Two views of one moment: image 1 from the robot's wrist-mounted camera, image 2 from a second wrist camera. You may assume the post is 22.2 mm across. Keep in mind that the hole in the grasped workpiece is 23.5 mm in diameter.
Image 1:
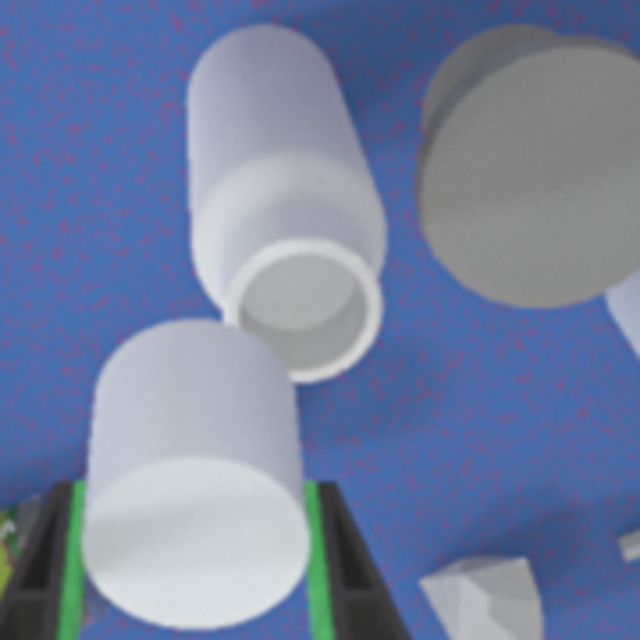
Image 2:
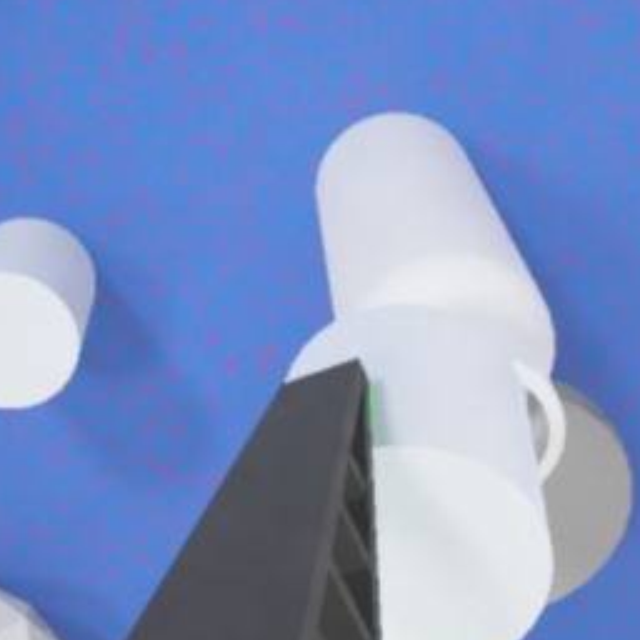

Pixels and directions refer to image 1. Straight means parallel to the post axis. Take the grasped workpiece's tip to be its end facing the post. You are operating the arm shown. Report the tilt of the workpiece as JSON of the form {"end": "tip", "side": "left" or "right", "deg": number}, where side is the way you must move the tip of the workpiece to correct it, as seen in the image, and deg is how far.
{"end": "tip", "side": "left", "deg": 2}
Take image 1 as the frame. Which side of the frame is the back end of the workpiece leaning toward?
Left
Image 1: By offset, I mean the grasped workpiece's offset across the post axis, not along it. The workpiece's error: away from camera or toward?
Away from the camera.
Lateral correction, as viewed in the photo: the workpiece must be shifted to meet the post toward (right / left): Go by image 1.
Right
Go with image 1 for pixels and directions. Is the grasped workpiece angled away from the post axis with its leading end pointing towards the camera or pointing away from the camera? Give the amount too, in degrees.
Towards, 6°
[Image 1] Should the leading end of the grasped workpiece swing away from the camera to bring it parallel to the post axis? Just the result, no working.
Yes
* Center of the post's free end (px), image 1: (303, 313)
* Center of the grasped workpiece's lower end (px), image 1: (195, 403)
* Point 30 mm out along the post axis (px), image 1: (323, 418)
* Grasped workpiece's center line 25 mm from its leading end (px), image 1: (195, 524)
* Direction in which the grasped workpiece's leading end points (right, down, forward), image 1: [0.00, -0.64, 0.77]
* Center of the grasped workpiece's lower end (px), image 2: (403, 413)
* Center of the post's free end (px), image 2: (478, 439)
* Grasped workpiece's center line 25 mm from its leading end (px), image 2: (404, 546)
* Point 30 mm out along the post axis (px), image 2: (523, 577)
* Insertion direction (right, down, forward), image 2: [-0.10, -0.46, 0.88]
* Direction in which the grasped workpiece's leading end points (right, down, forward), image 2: [0.01, -0.48, 0.88]
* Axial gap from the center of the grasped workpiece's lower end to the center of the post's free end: 15 mm
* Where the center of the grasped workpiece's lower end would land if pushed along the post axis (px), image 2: (389, 354)
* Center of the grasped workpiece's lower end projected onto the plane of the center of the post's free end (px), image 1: (193, 352)
